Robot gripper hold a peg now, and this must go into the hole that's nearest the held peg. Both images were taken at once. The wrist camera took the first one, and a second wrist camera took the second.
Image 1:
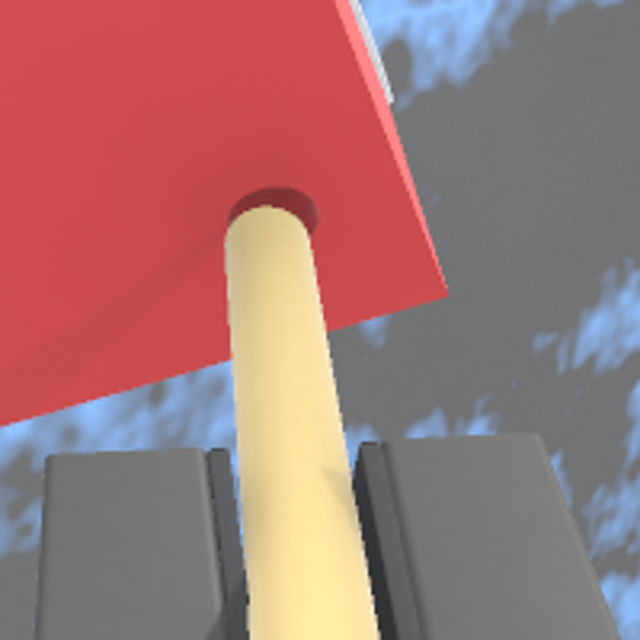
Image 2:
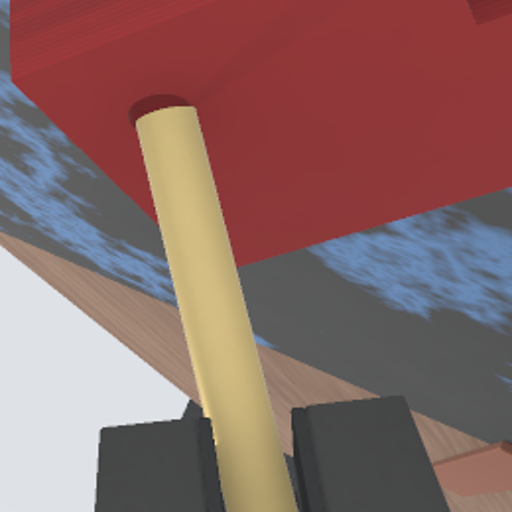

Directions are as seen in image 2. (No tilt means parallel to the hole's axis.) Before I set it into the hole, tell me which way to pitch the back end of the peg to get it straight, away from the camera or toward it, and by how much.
Toward the camera by 21°
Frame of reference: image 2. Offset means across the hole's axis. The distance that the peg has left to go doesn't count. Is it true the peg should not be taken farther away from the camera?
No
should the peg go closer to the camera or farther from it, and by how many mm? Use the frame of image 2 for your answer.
farther from the camera, 1.1 mm
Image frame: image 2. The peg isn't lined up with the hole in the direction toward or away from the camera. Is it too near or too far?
Too near
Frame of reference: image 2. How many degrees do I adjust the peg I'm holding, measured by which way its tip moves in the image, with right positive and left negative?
6°
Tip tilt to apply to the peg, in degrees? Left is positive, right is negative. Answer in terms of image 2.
-6°
